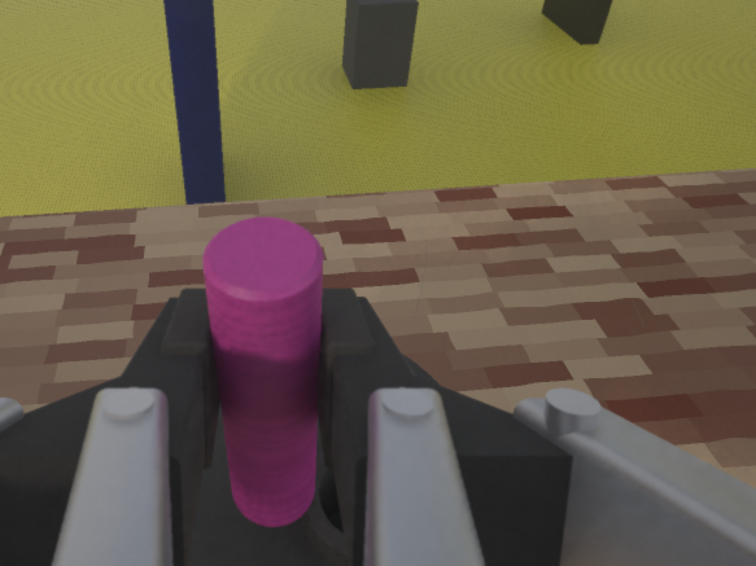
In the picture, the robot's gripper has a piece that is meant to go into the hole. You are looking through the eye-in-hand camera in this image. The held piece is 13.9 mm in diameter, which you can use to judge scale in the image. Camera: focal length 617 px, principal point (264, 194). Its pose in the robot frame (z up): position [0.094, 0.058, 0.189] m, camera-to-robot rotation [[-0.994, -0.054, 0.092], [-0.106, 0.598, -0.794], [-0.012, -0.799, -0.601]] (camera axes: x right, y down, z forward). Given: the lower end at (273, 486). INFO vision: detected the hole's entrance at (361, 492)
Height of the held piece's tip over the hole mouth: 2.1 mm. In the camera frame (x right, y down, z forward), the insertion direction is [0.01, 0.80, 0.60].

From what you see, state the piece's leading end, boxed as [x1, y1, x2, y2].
[236, 451, 310, 524]

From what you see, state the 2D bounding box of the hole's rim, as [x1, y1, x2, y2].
[319, 453, 403, 536]

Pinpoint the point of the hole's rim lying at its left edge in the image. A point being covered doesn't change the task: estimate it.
(319, 487)

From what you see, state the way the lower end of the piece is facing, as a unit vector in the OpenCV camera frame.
[0.03, 0.79, 0.61]

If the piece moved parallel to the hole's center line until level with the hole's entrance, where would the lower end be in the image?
(273, 492)

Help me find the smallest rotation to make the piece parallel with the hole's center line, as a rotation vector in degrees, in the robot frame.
[1, -1, 0]

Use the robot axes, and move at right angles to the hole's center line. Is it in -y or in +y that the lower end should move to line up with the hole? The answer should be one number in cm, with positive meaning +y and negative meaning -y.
-0.14

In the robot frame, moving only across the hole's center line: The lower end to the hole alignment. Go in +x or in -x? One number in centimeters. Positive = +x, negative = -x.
-1.48

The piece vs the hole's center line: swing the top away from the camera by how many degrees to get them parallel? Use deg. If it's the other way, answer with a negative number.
1

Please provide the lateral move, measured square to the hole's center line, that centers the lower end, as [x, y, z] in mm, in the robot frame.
[-14.8, -1.4, 0.0]

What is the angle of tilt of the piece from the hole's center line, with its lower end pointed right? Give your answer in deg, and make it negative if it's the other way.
1

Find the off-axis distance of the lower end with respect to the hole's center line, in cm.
1.48 cm

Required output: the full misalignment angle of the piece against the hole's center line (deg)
1°
